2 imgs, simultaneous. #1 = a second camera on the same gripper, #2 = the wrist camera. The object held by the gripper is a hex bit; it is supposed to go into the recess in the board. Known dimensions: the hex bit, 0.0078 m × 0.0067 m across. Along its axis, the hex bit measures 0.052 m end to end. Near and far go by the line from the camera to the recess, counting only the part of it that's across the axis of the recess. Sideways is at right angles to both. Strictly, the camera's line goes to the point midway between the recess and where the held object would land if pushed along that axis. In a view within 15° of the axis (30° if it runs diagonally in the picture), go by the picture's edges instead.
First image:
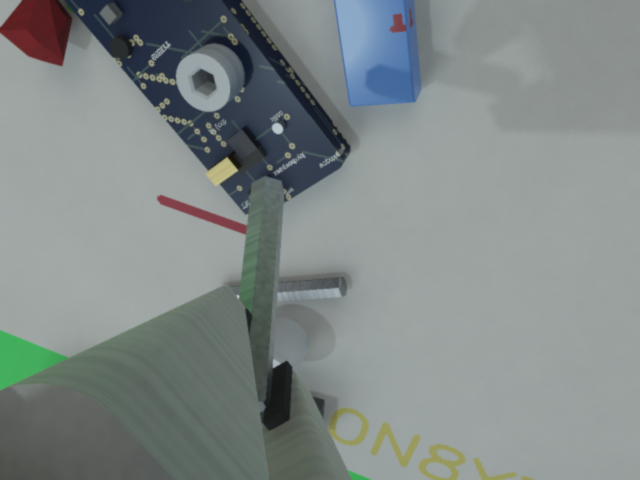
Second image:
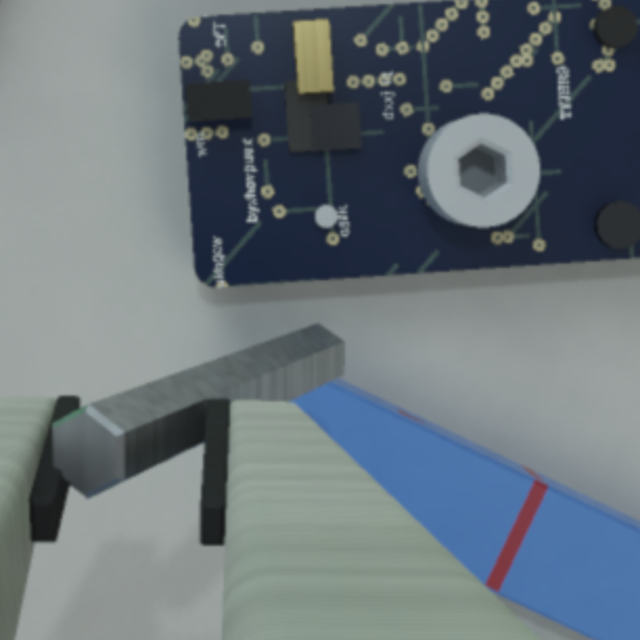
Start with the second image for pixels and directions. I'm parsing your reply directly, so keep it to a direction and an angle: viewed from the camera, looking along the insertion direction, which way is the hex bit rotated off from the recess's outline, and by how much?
clockwise 5°
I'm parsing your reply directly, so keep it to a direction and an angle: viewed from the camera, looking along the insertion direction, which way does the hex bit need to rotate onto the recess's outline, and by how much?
counterclockwise 5°
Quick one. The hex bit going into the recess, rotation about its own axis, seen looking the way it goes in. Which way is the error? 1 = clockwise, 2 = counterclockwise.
1
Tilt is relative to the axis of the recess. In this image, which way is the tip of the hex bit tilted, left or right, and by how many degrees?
Right, 24 degrees
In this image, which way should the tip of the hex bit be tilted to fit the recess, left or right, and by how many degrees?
Left, 24 degrees
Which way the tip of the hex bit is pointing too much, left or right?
It points too much to the right.
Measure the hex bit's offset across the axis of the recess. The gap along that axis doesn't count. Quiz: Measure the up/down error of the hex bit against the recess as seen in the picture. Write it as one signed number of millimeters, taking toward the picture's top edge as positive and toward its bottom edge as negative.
-22.5 mm
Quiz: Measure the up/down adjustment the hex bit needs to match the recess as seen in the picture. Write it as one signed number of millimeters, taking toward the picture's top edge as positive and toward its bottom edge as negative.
+22.5 mm
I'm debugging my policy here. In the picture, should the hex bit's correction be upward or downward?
Upward
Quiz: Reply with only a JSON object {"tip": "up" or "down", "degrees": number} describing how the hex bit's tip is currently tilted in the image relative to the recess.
{"tip": "up", "degrees": 2}
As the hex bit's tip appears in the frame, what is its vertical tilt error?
Tip tilted up
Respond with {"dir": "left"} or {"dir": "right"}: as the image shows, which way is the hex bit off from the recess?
{"dir": "left"}
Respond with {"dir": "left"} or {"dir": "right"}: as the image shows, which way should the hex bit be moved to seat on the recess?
{"dir": "right"}
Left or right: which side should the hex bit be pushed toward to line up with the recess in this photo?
right
